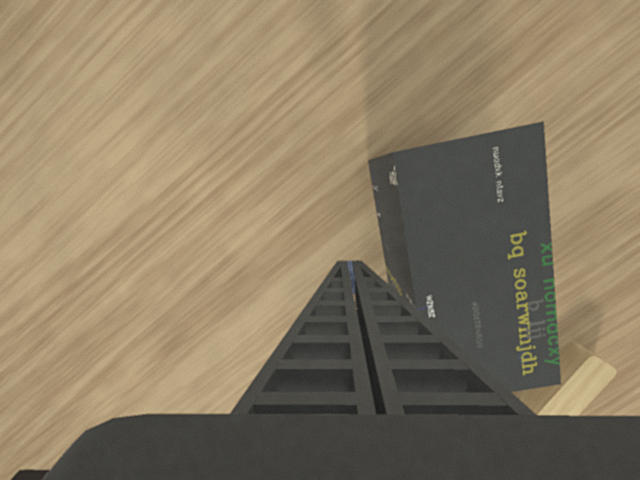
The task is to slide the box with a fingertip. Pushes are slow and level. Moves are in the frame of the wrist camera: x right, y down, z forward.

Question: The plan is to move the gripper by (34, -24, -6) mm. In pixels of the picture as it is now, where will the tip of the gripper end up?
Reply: (420, 218)

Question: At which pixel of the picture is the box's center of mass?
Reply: (447, 252)

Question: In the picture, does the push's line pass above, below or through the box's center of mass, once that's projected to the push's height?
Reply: Above it

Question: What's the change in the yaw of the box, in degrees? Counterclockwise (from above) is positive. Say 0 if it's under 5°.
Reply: -22
